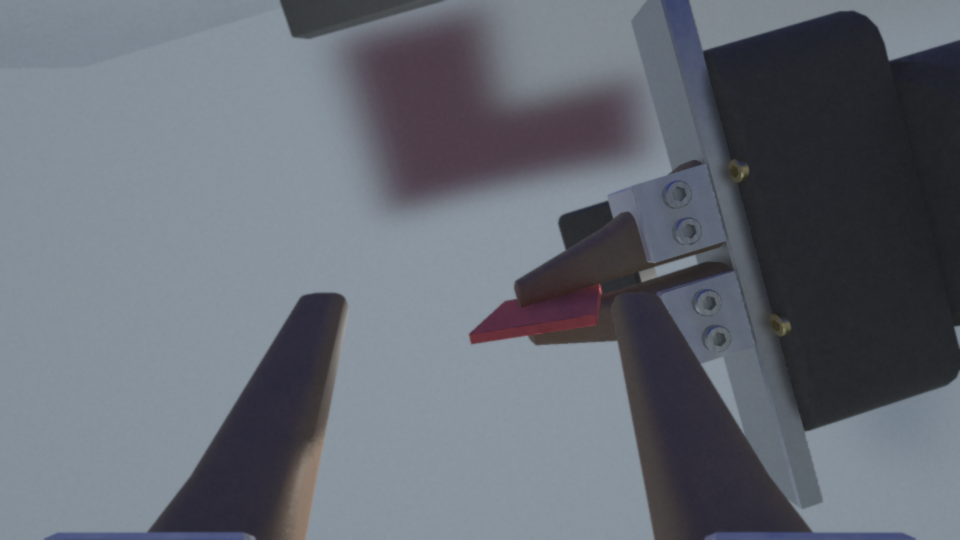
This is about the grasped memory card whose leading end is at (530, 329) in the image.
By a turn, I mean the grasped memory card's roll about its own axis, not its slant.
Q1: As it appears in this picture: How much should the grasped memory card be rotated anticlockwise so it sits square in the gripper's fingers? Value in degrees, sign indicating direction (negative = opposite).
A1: 4.1
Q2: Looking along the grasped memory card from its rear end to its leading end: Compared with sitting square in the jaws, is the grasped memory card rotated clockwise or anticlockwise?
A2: anticlockwise
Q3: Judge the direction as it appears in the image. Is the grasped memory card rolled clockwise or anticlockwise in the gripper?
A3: clockwise
